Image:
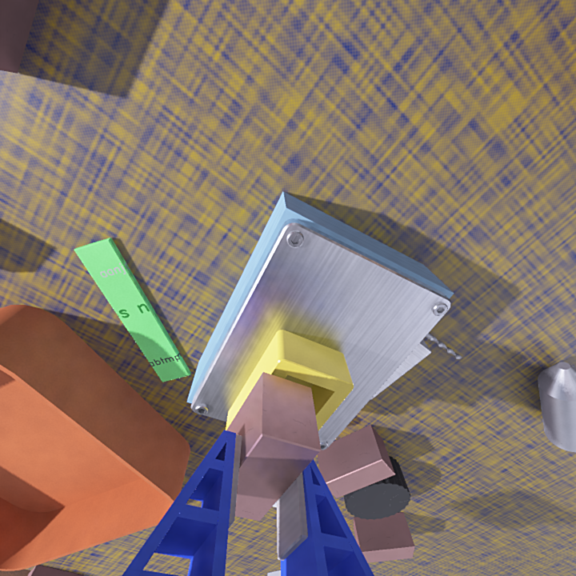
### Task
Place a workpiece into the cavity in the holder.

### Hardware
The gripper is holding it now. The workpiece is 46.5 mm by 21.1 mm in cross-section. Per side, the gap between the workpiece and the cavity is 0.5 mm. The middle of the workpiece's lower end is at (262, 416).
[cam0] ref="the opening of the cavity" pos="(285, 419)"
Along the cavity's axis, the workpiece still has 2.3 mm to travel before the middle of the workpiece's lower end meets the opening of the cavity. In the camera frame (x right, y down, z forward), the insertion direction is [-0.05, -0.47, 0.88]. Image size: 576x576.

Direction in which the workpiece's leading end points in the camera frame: [-0.06, -0.48, 0.88]
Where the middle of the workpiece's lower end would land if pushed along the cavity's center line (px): (262, 411)
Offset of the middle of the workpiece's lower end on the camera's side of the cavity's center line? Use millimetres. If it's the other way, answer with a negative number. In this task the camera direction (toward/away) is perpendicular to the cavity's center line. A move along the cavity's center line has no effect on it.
5.4
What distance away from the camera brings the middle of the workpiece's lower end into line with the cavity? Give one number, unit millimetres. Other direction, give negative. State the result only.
5.4
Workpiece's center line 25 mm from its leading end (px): (261, 476)
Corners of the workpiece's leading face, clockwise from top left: (263, 371), (309, 387), (261, 453), (219, 442)
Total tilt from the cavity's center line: 0.6 degrees
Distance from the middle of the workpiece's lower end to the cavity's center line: 11.2 mm
